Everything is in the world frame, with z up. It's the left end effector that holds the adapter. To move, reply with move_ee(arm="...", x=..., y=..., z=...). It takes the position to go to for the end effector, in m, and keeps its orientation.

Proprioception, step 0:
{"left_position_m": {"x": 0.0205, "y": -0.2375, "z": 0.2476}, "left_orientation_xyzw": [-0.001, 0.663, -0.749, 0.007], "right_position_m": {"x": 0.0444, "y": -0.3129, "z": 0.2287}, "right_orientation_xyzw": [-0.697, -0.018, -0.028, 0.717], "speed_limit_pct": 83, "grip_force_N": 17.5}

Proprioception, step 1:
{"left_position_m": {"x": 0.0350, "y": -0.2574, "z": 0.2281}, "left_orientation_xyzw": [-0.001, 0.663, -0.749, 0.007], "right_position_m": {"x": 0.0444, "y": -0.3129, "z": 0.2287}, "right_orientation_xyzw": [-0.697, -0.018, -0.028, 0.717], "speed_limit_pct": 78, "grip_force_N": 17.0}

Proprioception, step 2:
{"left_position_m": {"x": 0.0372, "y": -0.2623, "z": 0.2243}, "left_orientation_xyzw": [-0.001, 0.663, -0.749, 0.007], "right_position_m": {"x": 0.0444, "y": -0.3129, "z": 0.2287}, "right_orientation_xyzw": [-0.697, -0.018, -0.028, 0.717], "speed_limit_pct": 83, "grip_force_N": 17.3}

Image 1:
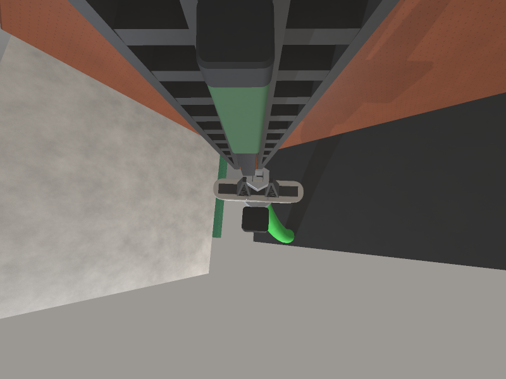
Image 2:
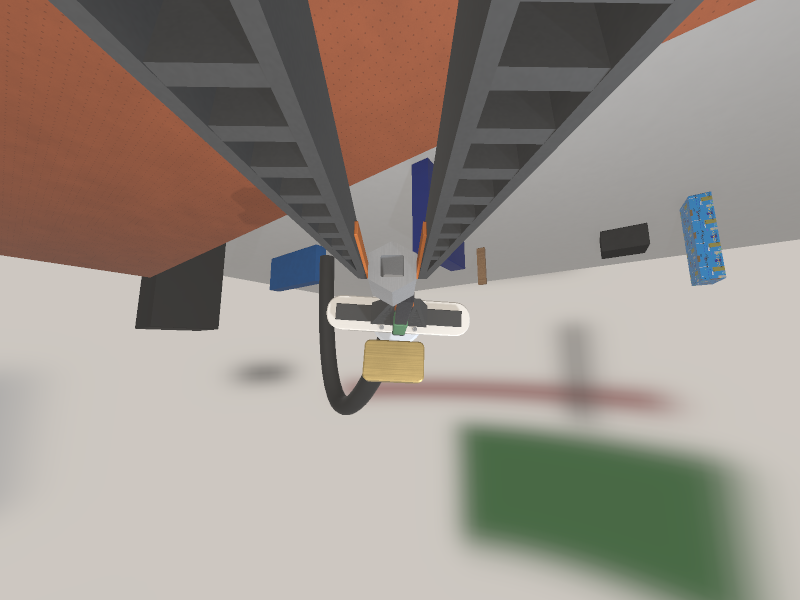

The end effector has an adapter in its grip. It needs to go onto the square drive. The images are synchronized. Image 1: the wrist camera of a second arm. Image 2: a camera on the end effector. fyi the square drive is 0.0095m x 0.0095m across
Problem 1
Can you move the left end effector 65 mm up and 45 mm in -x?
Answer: move_ee(arm="left", x=-0.0078, y=-0.2623, z=0.2893)
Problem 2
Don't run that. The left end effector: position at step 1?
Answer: {"x": 0.0350, "y": -0.2574, "z": 0.2281}
